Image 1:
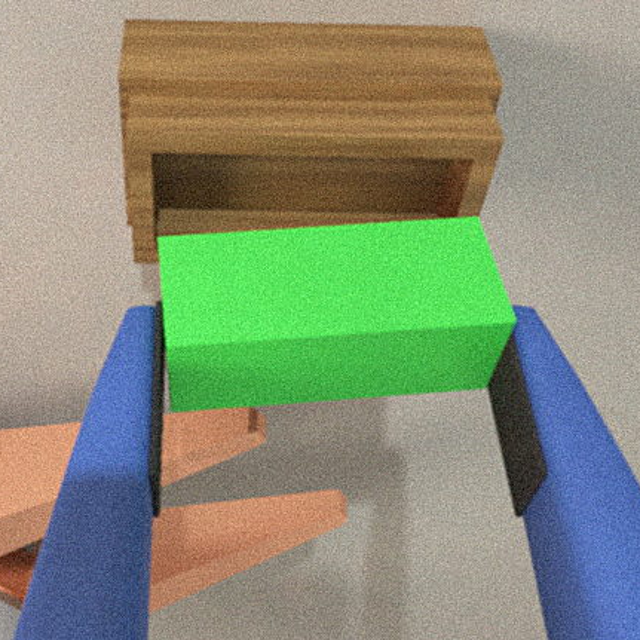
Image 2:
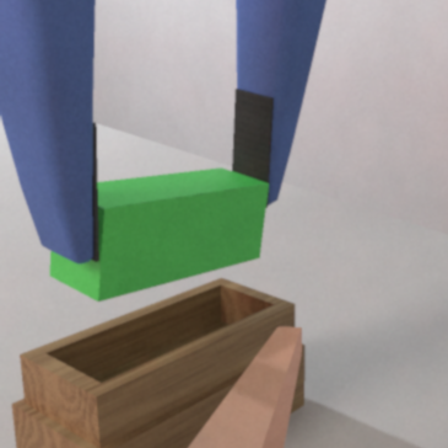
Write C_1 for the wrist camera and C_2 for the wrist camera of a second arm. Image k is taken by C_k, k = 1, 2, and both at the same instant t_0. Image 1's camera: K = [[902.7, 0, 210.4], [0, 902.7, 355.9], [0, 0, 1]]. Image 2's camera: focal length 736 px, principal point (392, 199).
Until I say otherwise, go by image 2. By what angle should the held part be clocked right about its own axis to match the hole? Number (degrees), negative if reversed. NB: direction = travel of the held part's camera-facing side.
-1
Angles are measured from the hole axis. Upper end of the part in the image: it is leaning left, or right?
right
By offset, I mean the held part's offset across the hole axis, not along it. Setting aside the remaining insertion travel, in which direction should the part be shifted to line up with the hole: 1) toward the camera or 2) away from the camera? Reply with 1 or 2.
1
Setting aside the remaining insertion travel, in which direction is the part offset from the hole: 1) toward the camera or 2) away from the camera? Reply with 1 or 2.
2
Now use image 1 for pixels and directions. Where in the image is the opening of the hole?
(306, 205)
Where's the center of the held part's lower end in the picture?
(314, 263)
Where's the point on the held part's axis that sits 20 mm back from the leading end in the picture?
(335, 365)
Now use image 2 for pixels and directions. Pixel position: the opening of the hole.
(169, 326)
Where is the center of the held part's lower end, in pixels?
(164, 266)
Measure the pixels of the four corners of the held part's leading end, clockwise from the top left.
(49, 276), (214, 239), (259, 258), (98, 302)
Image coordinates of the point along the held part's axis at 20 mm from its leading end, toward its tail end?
(171, 187)
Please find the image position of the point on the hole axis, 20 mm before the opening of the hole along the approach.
(166, 250)
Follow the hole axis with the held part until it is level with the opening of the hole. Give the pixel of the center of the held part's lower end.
(166, 325)
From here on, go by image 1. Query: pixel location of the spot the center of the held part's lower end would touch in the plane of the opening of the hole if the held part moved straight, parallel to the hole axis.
(307, 200)
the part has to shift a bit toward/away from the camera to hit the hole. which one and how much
away, 1.1 mm
